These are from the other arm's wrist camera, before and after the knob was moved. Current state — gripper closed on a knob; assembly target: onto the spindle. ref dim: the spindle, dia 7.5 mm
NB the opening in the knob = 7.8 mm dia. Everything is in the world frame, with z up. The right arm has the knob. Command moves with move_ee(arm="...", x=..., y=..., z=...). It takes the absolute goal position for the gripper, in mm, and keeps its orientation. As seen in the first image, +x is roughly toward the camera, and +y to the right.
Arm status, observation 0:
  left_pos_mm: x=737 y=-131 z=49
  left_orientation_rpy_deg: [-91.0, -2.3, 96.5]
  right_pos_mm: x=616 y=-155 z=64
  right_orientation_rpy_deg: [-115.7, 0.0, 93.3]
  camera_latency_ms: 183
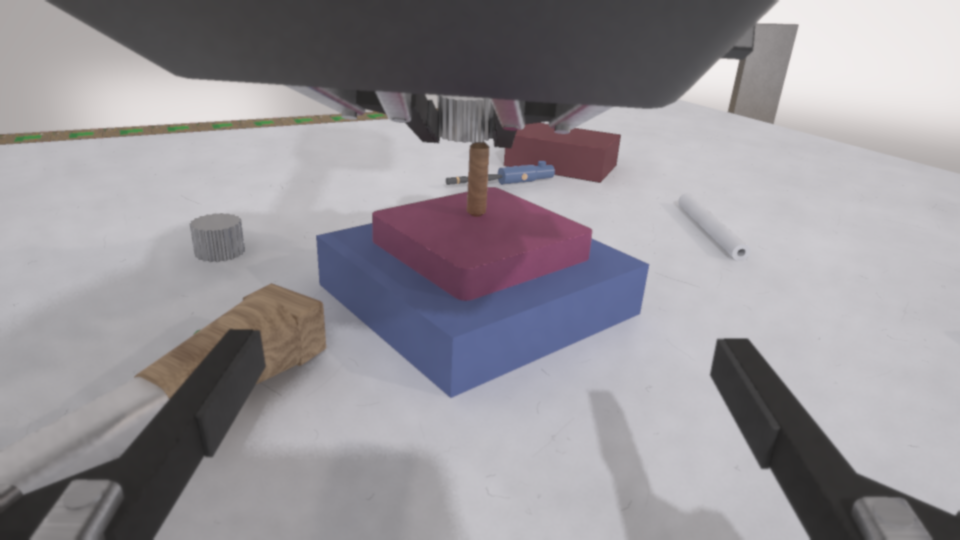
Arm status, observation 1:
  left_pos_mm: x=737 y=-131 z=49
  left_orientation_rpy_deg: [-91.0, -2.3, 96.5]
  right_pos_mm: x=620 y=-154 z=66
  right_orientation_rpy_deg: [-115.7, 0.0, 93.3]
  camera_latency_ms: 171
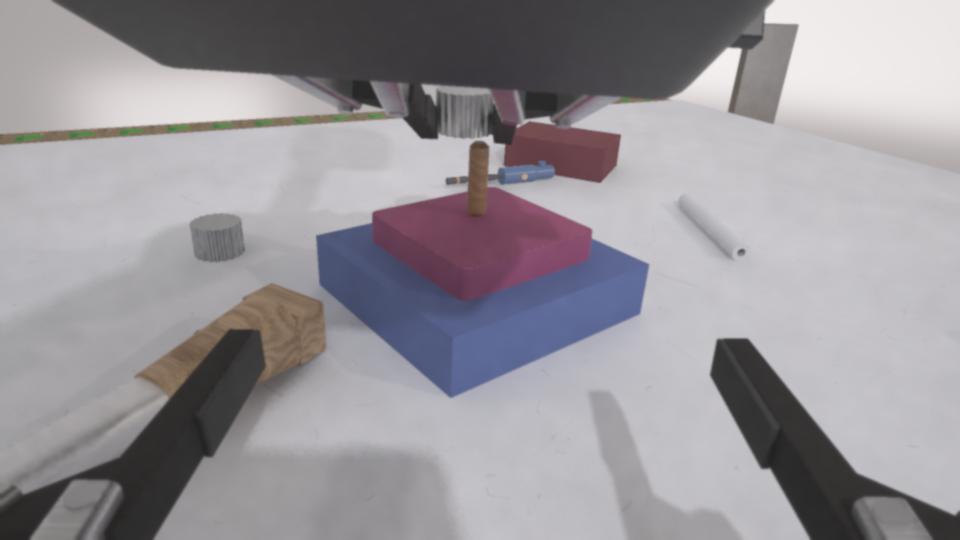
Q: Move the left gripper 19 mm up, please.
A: move_ee(arm="left", x=737, y=-131, z=68)
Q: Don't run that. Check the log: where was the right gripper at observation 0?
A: x=616 y=-155 z=64
